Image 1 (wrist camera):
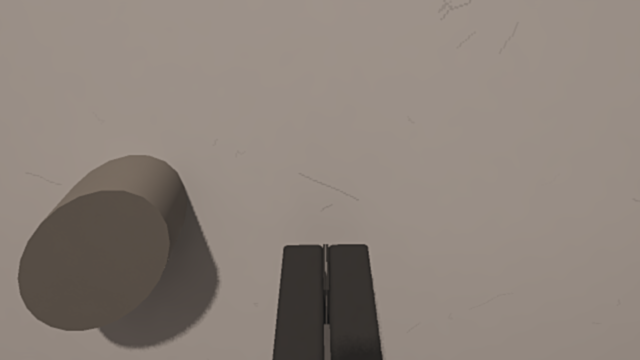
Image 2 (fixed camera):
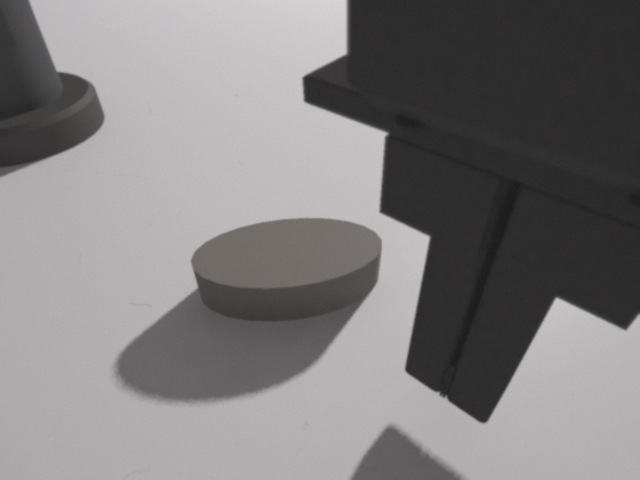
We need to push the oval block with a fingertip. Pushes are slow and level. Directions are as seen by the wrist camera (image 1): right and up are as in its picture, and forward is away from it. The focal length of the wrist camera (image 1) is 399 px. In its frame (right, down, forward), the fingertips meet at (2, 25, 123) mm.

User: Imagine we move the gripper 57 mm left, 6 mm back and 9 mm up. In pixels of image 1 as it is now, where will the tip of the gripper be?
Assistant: (132, 234)

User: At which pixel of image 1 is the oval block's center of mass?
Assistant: (104, 249)

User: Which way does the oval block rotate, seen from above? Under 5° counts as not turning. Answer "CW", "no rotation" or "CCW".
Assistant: CCW

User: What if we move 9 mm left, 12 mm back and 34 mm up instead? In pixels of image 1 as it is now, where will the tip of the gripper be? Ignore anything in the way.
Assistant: (294, 149)

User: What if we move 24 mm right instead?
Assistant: (403, 262)
